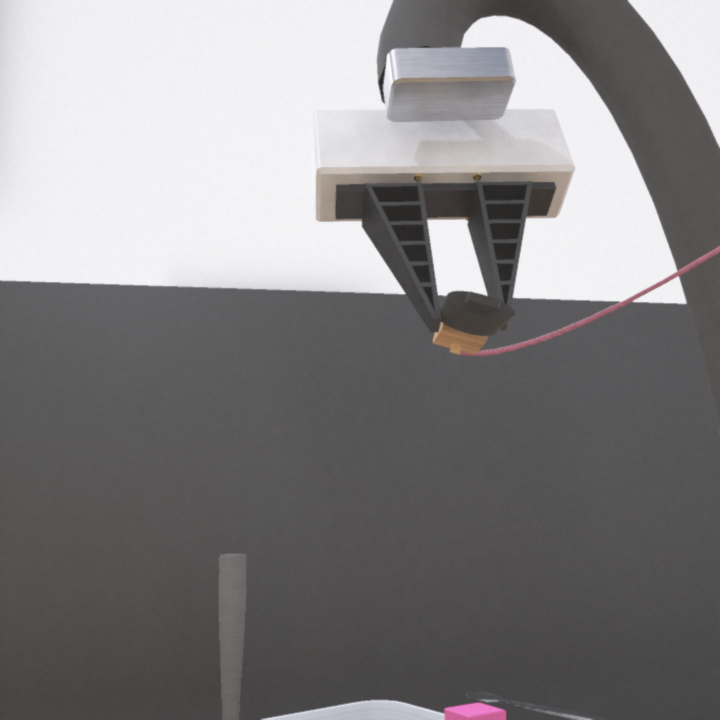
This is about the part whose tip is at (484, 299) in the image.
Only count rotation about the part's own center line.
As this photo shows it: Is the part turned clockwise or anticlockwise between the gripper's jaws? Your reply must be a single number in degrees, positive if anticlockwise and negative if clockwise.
-17.1
